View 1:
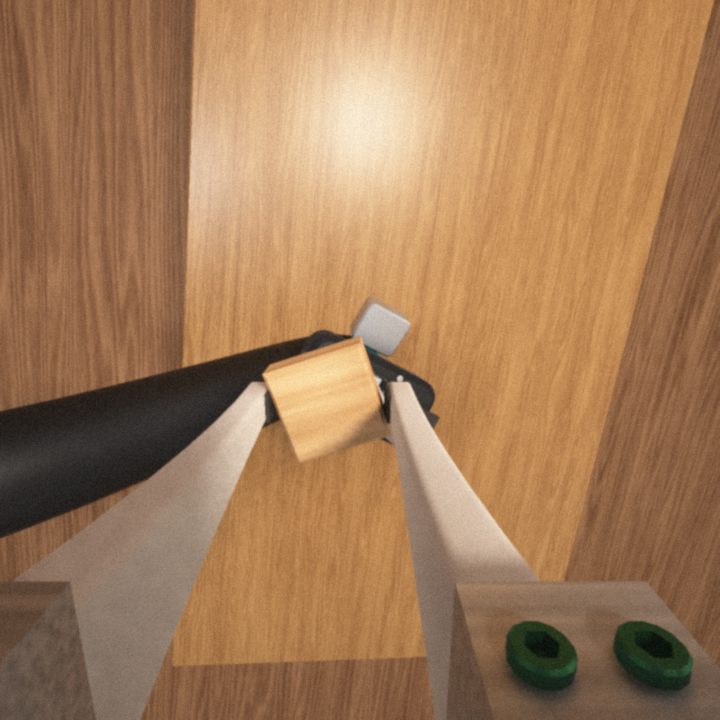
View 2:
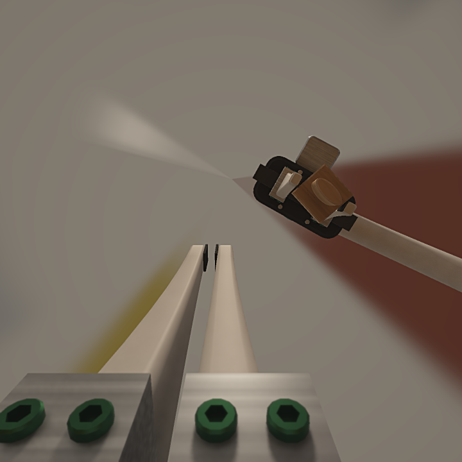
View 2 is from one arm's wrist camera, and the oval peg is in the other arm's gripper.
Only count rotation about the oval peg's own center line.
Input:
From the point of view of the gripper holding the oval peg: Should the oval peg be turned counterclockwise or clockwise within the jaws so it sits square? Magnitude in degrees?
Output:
clockwise, 18°
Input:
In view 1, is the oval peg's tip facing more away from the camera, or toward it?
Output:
away
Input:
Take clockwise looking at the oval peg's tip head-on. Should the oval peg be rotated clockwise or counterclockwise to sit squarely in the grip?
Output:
counterclockwise
